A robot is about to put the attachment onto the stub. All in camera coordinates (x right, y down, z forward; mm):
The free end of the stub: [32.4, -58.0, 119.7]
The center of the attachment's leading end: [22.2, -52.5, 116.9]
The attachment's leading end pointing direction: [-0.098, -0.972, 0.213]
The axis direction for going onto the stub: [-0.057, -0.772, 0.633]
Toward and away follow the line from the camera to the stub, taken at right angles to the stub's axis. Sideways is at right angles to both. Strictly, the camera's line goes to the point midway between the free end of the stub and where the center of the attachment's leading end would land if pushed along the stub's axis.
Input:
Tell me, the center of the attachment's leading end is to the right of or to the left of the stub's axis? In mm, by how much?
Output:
10 mm left
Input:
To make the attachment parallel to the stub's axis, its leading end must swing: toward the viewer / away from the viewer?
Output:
Away
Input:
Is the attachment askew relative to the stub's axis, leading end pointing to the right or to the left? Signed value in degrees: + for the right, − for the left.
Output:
11
